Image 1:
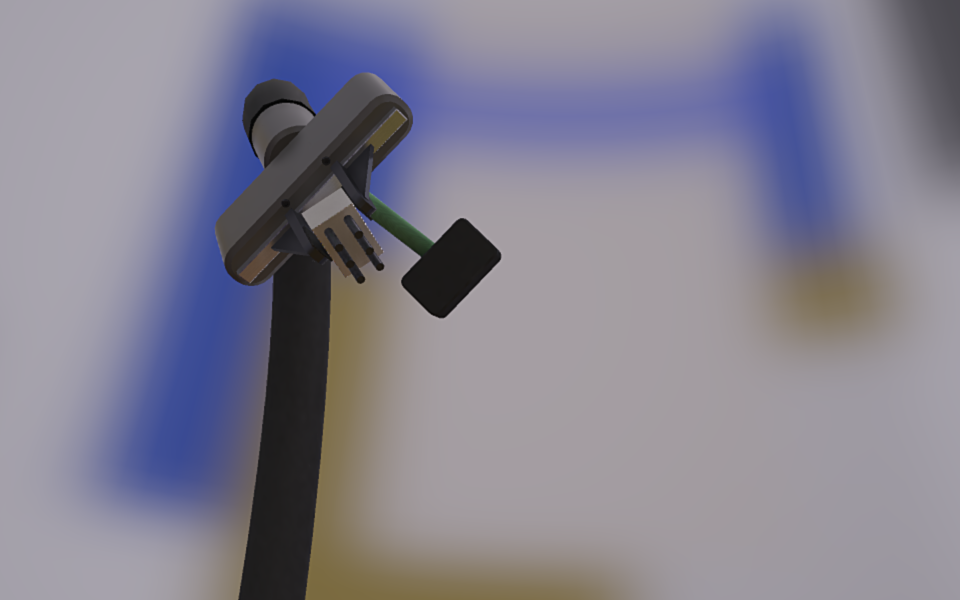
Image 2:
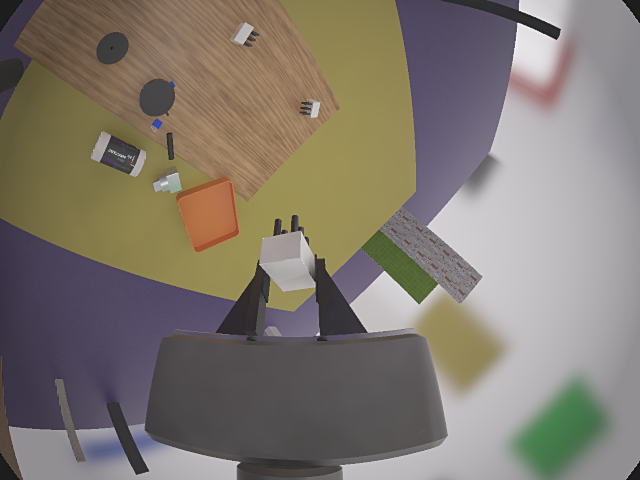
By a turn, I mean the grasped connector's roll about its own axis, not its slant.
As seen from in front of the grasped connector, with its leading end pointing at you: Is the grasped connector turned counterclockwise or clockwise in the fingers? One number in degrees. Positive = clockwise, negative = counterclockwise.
+15
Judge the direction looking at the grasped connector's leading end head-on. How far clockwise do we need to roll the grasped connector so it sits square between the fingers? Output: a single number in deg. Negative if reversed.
-15
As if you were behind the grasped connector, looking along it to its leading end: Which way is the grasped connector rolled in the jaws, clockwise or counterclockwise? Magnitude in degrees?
counterclockwise, 15°
